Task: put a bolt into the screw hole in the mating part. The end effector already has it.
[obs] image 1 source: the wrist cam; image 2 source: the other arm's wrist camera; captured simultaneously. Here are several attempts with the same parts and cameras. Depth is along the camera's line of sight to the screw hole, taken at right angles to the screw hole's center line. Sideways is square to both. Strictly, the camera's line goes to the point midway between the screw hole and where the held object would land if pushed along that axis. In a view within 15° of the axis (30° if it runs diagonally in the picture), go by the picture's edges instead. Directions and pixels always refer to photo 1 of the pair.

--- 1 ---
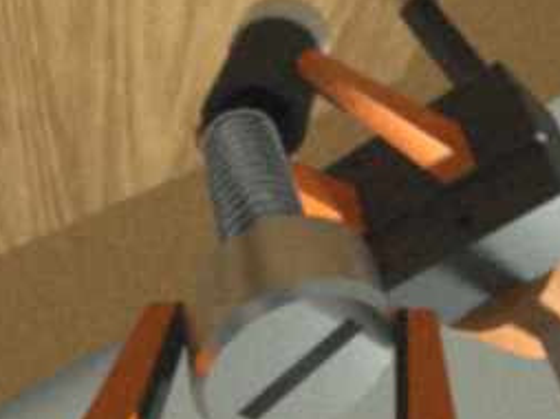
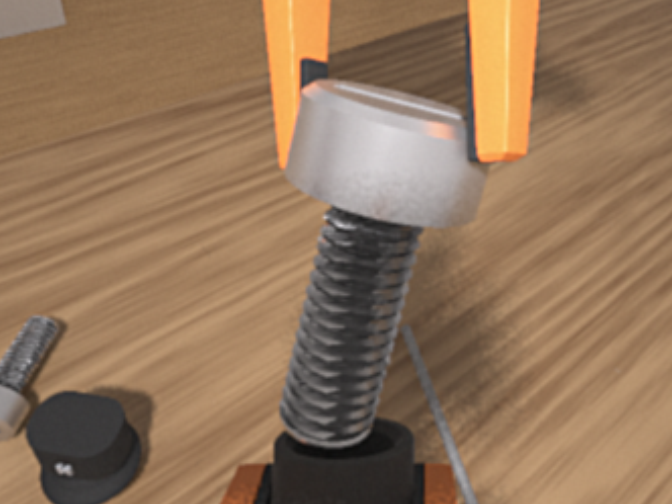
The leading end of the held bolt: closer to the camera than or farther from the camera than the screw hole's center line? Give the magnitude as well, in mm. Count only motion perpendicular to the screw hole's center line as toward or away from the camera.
4 mm farther
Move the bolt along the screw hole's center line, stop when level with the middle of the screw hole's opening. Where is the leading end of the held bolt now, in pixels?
(242, 130)
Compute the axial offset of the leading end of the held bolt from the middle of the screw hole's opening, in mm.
3

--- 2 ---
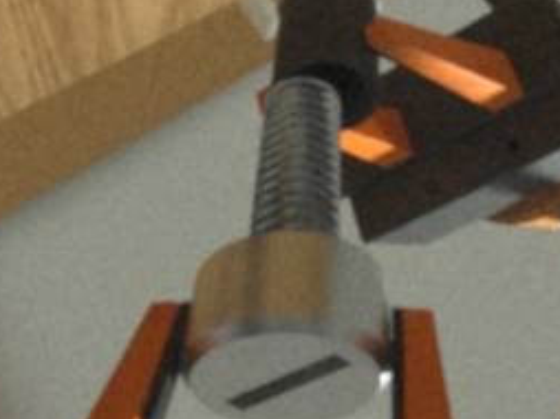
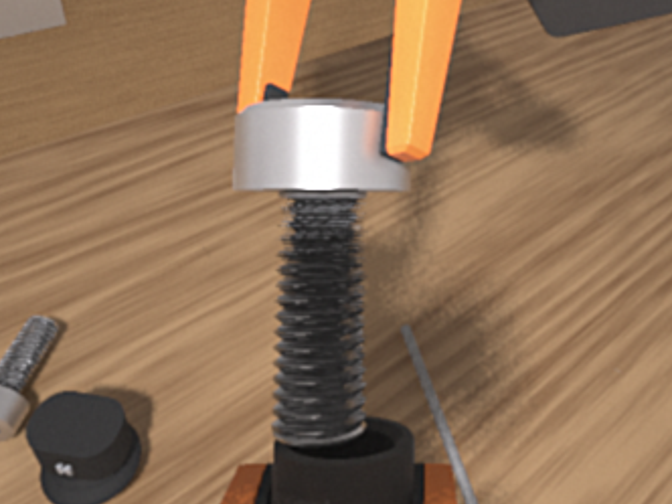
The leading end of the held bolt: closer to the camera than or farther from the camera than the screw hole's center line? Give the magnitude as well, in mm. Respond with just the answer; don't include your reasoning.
2 mm farther
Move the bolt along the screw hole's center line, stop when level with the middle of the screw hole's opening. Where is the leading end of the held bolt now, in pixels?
(302, 101)
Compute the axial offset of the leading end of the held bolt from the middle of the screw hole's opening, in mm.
0

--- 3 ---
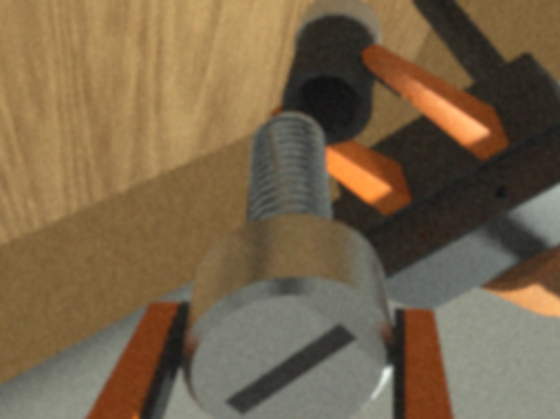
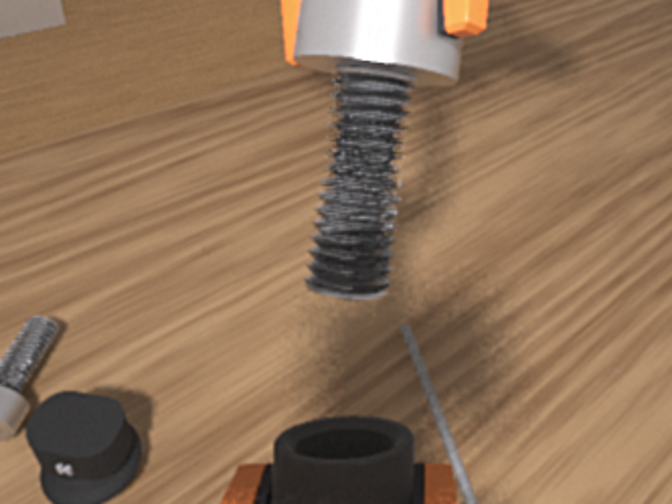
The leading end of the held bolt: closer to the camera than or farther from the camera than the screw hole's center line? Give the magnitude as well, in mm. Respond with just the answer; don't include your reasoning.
6 mm closer
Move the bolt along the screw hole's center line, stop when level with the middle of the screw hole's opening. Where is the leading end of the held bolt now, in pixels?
(302, 86)
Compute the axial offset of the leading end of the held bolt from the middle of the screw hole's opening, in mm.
28

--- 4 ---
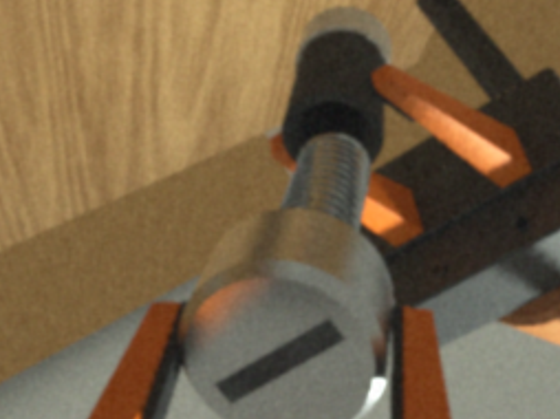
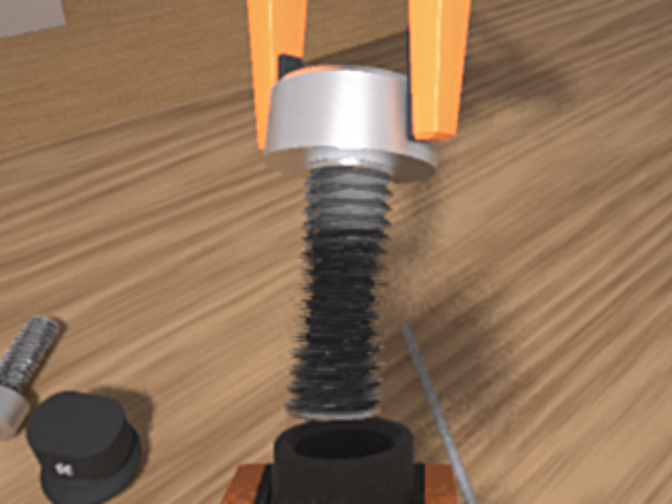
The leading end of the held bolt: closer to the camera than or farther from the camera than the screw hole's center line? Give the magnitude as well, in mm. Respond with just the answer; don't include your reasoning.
5 mm farther
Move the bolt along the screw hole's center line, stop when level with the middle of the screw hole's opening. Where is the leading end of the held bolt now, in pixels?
(337, 151)
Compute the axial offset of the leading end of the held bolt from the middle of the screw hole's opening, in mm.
6

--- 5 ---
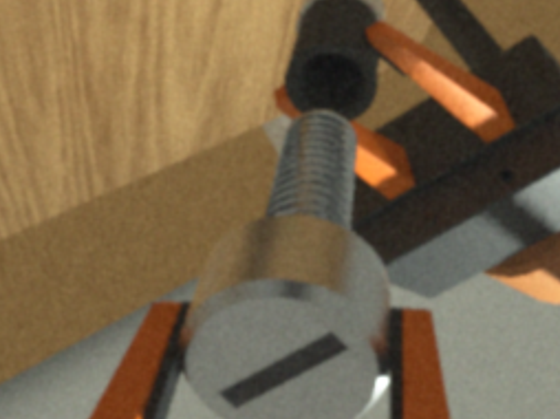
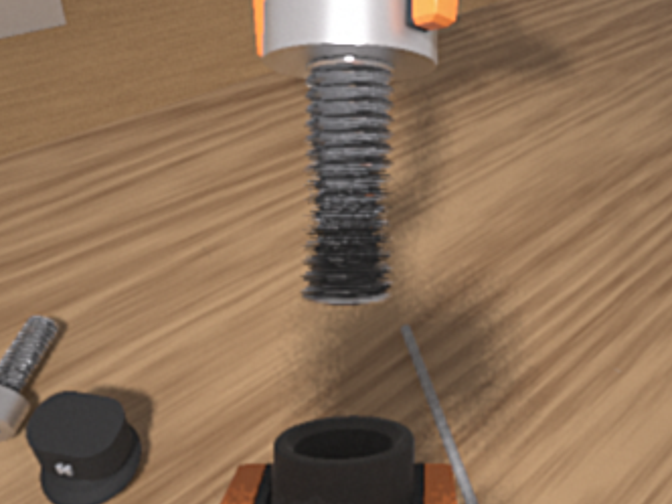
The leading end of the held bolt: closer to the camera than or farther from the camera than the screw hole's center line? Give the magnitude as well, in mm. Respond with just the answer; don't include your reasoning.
0 mm
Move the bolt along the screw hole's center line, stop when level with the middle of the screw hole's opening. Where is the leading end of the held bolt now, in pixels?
(330, 85)
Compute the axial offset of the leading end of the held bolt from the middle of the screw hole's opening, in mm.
28

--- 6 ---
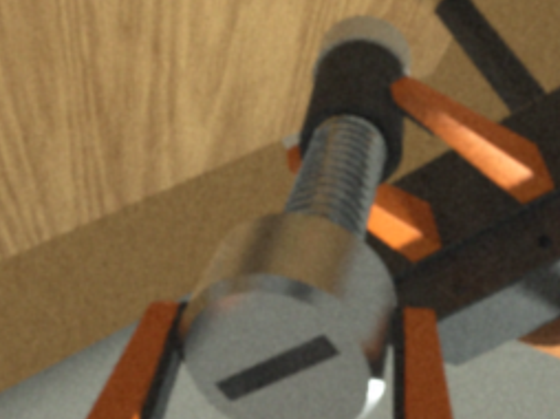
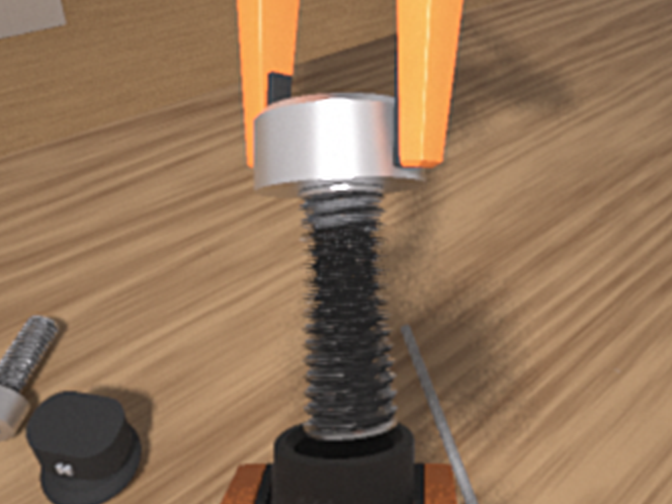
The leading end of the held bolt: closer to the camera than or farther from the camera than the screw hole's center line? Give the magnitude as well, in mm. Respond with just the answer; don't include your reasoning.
2 mm closer
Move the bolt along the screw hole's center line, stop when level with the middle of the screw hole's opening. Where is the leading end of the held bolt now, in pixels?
(350, 142)
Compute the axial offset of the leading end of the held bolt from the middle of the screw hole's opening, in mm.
1
